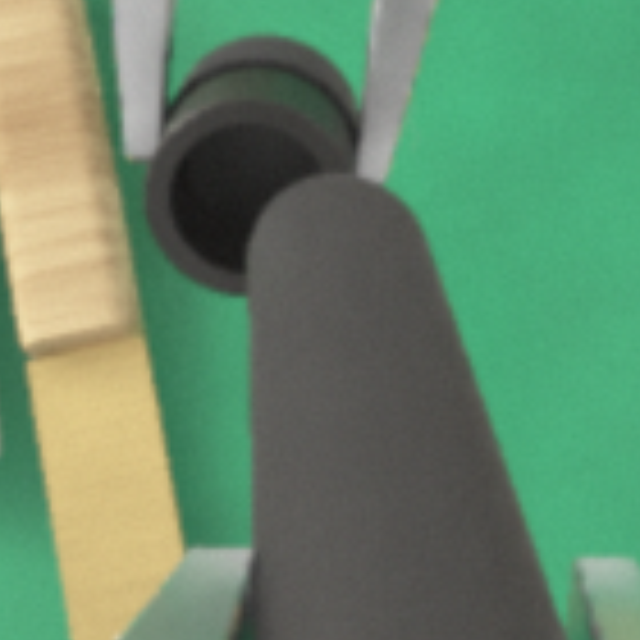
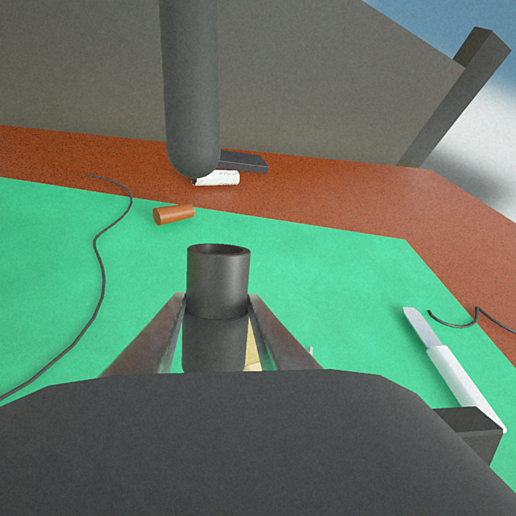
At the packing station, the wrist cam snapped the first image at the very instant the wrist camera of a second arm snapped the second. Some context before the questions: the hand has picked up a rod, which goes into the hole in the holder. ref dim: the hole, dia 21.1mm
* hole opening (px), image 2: (219, 248)
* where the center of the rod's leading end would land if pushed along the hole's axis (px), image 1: (336, 185)
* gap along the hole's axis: 28.6 mm

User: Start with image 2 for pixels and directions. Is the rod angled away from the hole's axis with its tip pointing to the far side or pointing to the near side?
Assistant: near side
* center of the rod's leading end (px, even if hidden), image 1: (335, 236)

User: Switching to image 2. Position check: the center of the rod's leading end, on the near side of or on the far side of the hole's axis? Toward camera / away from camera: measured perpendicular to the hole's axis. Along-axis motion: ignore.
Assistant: near side

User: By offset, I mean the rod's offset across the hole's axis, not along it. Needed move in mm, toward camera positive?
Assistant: -3.1 mm
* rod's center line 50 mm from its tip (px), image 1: (365, 405)

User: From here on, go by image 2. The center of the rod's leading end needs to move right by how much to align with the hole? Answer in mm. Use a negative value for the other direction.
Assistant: 11.2

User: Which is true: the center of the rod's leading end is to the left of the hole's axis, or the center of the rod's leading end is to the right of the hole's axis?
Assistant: left
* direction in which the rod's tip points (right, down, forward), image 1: [-0.24, -0.34, 0.91]
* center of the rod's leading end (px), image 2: (195, 178)
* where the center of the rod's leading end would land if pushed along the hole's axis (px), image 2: (193, 248)
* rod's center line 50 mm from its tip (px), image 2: (190, 34)
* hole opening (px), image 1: (250, 200)
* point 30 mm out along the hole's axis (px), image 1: (236, 256)

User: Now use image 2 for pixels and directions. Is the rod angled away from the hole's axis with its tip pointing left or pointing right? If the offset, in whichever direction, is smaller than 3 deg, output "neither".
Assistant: right

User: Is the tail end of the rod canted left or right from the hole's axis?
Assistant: left
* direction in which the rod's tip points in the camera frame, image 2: [0.00, 0.98, 0.17]

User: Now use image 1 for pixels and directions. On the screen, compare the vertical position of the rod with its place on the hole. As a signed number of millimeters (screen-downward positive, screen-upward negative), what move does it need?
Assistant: +1.6 mm

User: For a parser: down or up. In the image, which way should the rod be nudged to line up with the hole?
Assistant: down

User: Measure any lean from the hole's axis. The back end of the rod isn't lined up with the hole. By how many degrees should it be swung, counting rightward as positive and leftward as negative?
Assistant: -3.2°

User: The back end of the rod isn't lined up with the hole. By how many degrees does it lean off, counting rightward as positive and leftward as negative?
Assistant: +3.2°
